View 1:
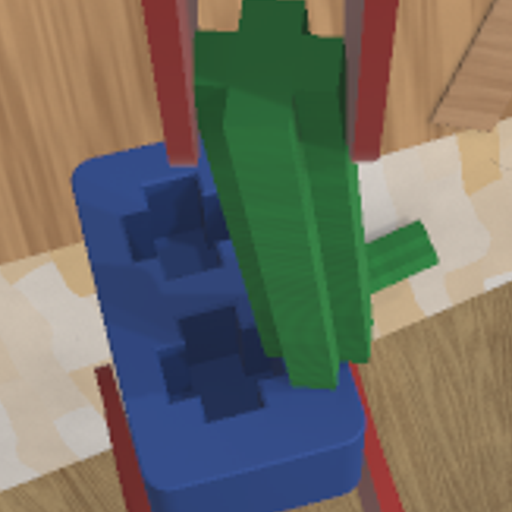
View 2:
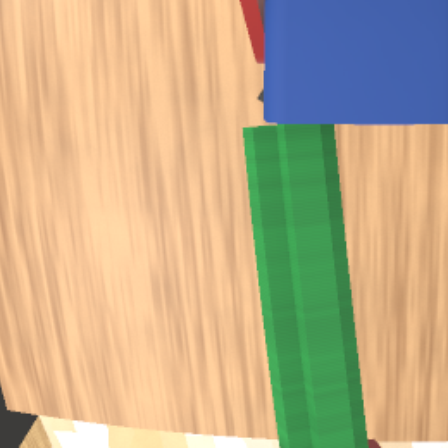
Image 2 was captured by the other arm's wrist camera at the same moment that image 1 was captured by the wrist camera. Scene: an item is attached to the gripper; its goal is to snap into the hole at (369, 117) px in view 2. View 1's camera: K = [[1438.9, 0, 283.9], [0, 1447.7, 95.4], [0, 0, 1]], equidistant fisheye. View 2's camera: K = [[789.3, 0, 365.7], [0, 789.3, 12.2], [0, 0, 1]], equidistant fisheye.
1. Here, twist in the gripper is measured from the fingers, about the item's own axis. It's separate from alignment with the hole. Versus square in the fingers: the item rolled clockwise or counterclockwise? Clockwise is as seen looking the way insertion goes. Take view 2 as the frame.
clockwise
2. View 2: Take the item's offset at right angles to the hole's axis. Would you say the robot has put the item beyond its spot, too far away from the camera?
No
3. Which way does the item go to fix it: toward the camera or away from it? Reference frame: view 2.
Away from the camera, 1.1 mm.
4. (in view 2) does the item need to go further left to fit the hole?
no
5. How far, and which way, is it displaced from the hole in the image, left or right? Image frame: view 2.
16.3 mm left
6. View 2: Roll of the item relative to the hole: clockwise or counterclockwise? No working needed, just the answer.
clockwise
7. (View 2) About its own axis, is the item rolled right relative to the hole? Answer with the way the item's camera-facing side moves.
yes
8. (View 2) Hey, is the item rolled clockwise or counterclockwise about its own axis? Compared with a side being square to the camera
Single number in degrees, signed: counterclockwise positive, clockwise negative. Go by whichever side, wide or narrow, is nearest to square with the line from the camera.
-18.7
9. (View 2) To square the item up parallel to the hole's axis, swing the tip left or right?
right
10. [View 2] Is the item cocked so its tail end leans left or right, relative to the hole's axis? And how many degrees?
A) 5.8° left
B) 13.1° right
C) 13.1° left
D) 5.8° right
D
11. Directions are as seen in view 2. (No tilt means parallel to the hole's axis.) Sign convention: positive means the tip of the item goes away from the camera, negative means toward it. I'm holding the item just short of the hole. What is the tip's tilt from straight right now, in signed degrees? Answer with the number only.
4.3
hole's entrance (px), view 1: (220, 360)
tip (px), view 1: (319, 339)
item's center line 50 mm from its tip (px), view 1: (292, 200)
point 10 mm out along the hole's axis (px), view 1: (217, 332)
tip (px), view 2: (287, 123)
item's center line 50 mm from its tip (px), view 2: (313, 366)
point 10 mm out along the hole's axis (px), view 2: (369, 167)
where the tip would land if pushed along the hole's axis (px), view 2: (287, 117)
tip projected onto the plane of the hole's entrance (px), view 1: (319, 342)
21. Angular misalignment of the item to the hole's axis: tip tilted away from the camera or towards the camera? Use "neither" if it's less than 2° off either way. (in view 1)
away
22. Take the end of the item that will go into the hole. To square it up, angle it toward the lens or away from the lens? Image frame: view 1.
Toward the lens
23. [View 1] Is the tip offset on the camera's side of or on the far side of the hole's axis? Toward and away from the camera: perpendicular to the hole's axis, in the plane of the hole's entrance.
far side
